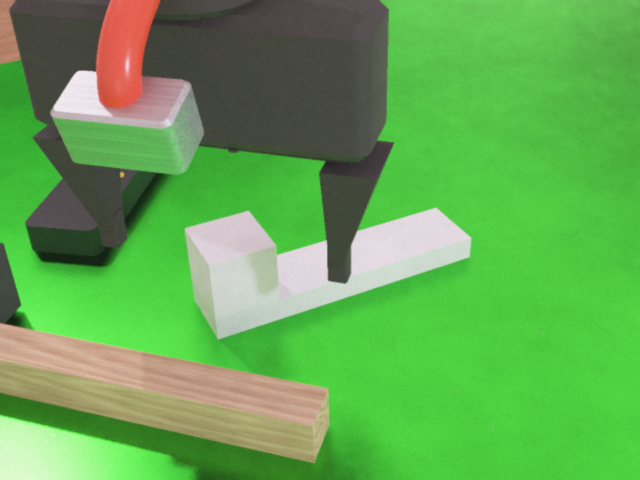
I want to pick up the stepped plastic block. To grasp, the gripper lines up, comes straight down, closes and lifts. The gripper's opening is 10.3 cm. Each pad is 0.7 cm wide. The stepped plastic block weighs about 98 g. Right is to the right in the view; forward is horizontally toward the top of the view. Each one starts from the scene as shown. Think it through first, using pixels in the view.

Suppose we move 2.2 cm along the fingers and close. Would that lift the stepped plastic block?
Open fingertips: (130, 280) and (330, 313)
Their height above the table: 2.6 cm
Way in: clear.
The fingers overlap it by 1.9 cm from their tips.
They meet a corner or a slope.
That's too steep for friction to hold.
Answer: No

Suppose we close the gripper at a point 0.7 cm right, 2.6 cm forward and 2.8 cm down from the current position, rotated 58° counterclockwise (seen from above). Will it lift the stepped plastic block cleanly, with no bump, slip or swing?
Open fingertips: (161, 317) and (321, 234)
Their height above the table: 2.0 cm
Way in: clear.
The fingers overlap it by 2.5 cm from their tips.
Width at the pads: 3.7 cm
Once gripped, the pads press on it about 15° from head-on.
Weight: about 98 g
Center of mass: (299, 266), 3.6 cm horizontally from the middle of where it's gripped
The pads can hold that.
Answer: Yes
